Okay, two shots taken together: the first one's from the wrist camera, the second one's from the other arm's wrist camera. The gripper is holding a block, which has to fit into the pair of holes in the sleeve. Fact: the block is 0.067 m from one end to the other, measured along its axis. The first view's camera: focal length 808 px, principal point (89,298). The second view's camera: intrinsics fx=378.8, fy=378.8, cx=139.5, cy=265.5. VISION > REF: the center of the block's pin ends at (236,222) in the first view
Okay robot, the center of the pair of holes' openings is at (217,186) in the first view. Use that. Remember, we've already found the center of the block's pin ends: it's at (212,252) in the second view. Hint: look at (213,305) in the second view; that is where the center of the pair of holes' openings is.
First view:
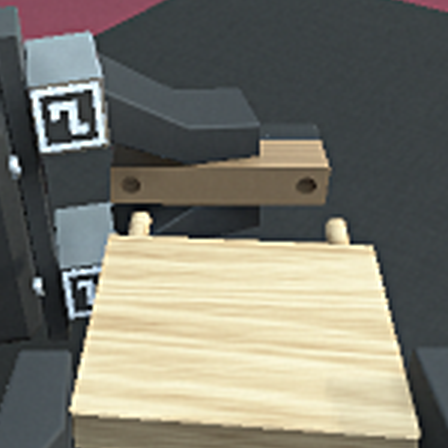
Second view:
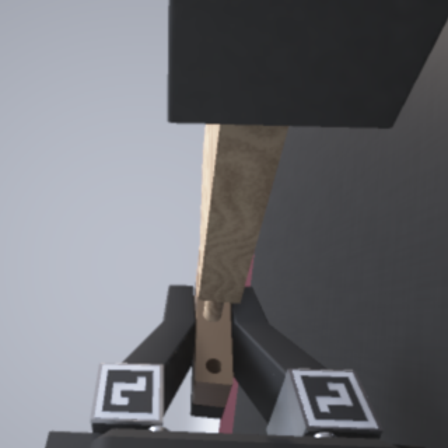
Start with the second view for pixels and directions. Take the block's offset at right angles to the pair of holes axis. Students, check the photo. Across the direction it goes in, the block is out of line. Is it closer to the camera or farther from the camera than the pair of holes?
Farther
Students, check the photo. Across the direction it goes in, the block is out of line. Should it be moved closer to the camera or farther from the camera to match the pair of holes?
Closer
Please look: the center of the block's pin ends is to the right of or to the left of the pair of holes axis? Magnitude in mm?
2.7 mm left
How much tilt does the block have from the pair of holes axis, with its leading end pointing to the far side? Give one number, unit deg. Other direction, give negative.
3
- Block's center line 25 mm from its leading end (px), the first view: (236,288)
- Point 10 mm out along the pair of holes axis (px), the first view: (219,206)
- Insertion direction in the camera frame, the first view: [0.08, -0.60, 0.79]
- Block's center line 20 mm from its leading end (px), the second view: (220,197)
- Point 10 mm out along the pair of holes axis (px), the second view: (217,285)
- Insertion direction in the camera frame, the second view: [0.04, 0.68, 0.73]
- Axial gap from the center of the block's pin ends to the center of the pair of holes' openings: 20.5 mm
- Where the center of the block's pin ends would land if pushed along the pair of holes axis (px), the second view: (206,297)
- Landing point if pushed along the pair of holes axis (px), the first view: (231,177)
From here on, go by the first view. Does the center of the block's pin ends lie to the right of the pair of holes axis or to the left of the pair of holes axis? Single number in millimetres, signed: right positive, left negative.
3.4
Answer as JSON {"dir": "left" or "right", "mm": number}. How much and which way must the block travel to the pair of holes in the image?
{"dir": "left", "mm": 3.4}
